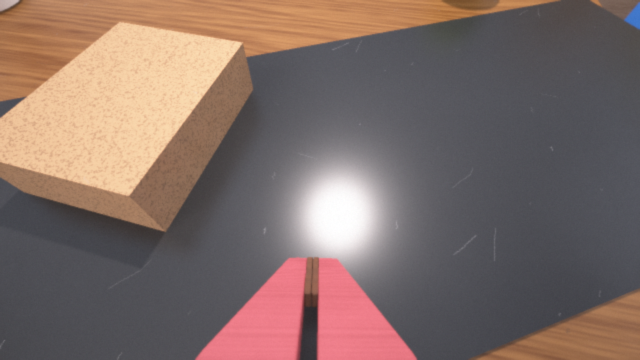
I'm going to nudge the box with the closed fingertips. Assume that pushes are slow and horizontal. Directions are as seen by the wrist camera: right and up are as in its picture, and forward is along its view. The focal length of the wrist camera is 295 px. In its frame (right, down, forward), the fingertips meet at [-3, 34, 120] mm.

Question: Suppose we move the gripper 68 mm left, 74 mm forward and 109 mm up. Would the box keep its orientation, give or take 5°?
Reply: No.

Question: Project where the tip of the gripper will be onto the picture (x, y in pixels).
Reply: [211, 64]

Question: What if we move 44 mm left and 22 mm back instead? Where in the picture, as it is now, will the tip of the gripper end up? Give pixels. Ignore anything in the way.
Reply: [179, 281]
